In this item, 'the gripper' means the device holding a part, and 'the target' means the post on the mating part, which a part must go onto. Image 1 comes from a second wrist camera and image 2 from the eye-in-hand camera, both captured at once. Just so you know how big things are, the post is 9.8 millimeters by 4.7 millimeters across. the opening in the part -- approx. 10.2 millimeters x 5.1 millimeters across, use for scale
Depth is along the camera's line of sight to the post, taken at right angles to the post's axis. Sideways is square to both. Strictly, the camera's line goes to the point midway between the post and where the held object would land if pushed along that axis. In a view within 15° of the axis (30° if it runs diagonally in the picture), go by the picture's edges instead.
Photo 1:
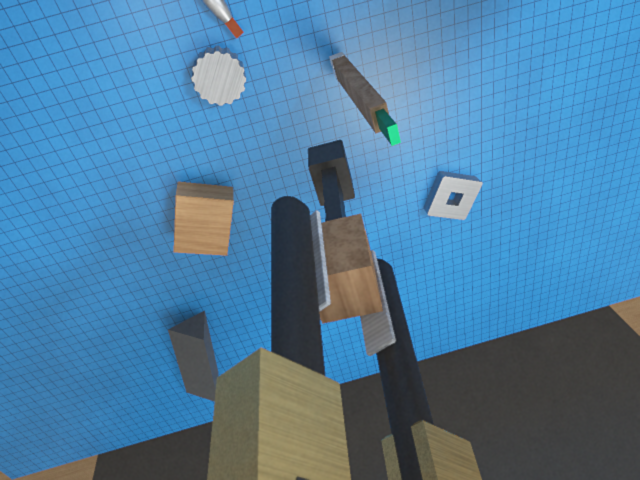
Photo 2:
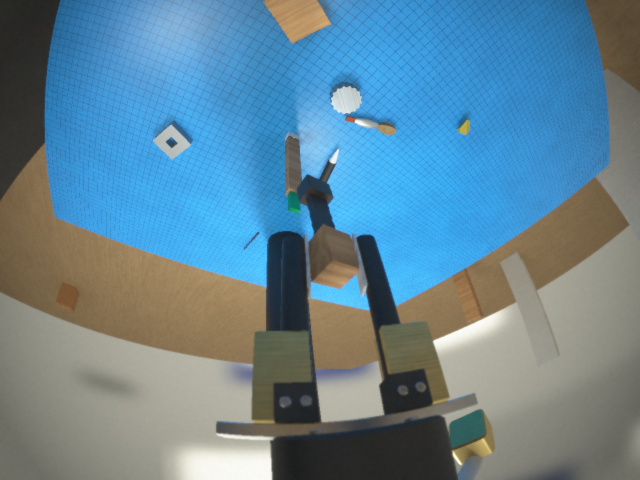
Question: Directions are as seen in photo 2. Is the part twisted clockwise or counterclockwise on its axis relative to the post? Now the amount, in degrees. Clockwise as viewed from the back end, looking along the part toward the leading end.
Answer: Clockwise, 2.6 deg

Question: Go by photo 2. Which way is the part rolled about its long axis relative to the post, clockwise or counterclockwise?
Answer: Clockwise

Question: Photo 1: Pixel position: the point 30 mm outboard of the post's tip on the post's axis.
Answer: (416, 163)

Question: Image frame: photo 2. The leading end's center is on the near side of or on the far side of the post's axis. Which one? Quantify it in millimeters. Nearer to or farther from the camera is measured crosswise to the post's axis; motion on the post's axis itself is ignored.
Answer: Near side, 28 mm

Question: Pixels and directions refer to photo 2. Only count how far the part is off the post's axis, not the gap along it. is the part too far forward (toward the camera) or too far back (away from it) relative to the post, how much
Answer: too far forward, 28 mm

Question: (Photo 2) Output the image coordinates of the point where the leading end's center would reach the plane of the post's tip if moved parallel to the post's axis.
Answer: (312, 185)

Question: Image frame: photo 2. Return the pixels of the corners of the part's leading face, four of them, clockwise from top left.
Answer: (307, 173), (329, 184), (318, 199), (295, 189)

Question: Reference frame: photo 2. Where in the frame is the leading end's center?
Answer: (312, 186)

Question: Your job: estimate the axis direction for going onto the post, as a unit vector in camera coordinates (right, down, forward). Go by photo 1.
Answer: [-0.18, -0.57, 0.80]

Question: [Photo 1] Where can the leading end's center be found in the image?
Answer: (330, 163)

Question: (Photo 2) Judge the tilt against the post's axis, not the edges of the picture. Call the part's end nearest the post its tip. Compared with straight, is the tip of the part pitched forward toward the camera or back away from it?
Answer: The tip is pitched back away from the camera.

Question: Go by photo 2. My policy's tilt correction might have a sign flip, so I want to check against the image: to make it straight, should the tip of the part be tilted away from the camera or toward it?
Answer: The tip should be tilted toward the camera.

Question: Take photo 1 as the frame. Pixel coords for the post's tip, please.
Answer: (394, 135)

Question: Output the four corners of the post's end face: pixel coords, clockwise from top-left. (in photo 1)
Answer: (387, 127), (396, 124), (401, 142), (391, 146)

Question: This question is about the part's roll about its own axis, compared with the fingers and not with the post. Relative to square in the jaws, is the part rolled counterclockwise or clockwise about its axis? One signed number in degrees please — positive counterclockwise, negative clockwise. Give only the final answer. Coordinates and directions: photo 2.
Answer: -30.9

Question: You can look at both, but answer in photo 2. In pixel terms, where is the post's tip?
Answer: (294, 210)

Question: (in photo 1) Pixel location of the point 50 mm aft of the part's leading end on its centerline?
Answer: (337, 226)

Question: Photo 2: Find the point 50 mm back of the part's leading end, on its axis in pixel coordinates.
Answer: (324, 229)

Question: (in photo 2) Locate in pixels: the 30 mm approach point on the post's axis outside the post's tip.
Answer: (295, 237)

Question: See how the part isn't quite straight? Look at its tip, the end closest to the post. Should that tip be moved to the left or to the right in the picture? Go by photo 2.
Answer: Right

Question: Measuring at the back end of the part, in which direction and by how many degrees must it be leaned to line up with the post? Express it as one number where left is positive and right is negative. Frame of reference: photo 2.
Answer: +4.6°

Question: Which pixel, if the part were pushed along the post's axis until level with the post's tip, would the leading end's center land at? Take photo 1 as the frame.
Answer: (329, 161)

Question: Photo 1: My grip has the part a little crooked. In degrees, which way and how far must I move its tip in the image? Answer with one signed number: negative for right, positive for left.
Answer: 8.1°

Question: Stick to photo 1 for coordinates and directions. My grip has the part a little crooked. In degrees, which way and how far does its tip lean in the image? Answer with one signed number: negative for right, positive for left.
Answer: -8.1°
